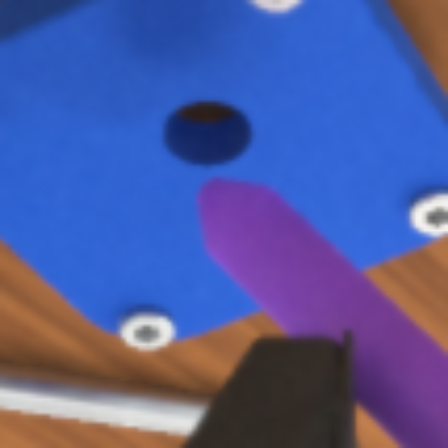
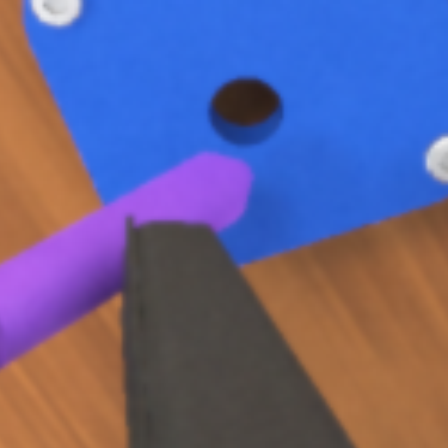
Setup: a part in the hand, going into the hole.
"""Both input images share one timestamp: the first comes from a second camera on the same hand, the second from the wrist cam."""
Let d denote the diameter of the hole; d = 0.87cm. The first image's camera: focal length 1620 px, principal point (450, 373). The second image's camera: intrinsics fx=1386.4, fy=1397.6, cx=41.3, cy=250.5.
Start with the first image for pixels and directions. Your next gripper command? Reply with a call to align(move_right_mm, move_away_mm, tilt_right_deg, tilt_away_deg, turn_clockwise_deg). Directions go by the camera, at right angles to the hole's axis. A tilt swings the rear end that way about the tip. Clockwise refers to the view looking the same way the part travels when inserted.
align(-0.1, 3.1, -33, 4, 0)

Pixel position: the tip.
(211, 192)

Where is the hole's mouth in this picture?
(207, 134)

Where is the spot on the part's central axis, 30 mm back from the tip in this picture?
(418, 394)

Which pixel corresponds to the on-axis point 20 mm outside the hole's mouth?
(214, 293)

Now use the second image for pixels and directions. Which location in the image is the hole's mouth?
(245, 112)

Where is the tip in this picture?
(240, 173)

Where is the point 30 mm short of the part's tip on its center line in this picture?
(68, 275)

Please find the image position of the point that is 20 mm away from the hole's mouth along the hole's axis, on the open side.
(245, 184)

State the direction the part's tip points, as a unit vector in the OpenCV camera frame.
[0.65, -0.37, 0.66]

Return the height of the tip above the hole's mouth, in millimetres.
11 mm

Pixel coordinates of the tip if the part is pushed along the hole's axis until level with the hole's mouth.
(240, 135)

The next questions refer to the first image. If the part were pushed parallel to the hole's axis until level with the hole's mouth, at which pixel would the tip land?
(207, 110)
